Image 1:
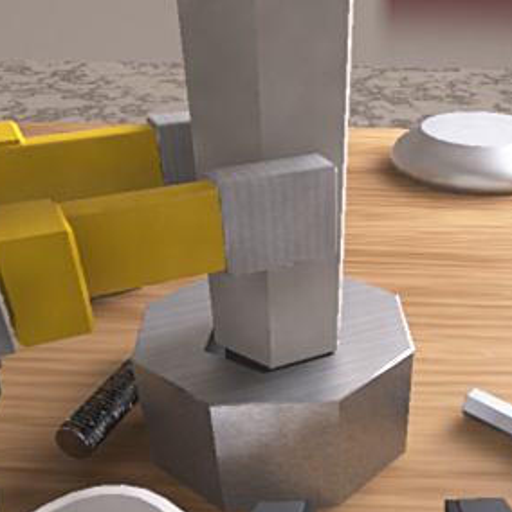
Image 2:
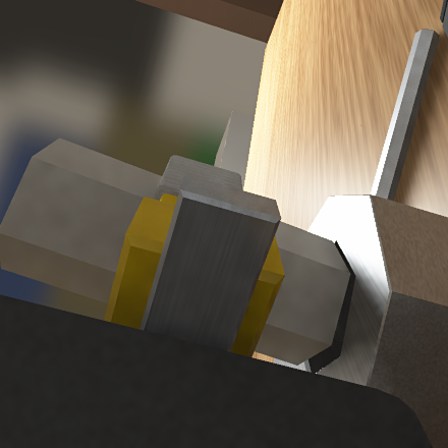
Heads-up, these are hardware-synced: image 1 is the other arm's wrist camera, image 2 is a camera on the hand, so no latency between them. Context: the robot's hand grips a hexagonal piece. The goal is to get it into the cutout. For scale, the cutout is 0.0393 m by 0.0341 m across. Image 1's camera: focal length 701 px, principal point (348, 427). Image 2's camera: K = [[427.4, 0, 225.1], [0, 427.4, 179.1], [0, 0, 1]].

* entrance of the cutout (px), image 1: (273, 333)
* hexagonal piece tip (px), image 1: (280, 325)
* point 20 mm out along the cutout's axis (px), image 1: (269, 268)
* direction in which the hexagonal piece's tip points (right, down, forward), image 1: [-0.04, 0.72, 0.69]
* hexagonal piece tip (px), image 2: (315, 301)
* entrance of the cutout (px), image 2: (322, 307)
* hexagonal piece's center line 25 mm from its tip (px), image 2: (240, 274)
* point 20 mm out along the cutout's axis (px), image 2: (259, 290)
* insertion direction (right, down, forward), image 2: [0.96, 0.28, 0.10]
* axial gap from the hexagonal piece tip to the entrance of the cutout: 1.9 mm
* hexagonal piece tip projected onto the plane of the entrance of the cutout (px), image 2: (321, 302)
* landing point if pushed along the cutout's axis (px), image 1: (280, 331)
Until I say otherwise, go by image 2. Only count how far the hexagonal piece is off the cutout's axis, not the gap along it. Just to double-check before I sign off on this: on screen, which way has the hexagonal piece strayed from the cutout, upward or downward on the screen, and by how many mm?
Upward, 1.1 mm
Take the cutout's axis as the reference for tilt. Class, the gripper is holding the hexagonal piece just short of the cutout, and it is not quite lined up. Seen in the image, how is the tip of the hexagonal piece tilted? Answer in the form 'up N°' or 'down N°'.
down 4°
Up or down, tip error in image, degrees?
Down 4°
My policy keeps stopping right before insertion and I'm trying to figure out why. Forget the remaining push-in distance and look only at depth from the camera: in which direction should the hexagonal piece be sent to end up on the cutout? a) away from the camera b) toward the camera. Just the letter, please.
b
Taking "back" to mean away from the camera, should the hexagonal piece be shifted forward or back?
forward
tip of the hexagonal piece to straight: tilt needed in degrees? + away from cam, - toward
-4°
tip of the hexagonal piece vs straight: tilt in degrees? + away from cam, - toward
+4°
